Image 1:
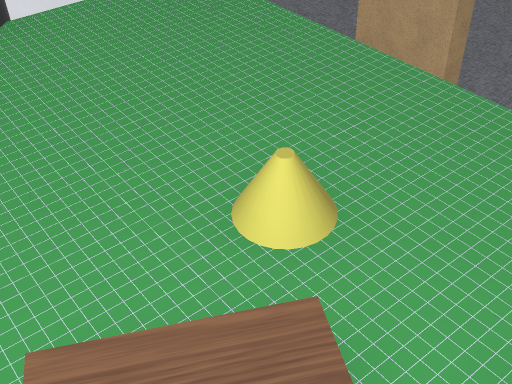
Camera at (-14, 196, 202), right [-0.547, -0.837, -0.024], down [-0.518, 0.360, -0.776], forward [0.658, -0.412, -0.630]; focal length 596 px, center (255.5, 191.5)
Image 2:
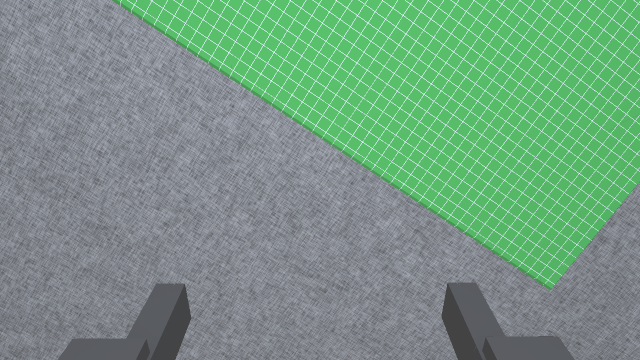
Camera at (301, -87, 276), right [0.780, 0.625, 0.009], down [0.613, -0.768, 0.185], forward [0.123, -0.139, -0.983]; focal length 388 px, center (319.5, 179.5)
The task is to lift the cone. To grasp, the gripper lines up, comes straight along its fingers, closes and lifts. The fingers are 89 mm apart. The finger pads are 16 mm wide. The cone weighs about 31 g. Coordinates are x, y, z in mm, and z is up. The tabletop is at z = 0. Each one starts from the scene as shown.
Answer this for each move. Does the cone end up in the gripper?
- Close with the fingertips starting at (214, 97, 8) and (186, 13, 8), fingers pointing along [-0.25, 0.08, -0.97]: No.
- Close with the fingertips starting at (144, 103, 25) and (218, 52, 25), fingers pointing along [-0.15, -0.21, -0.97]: No.
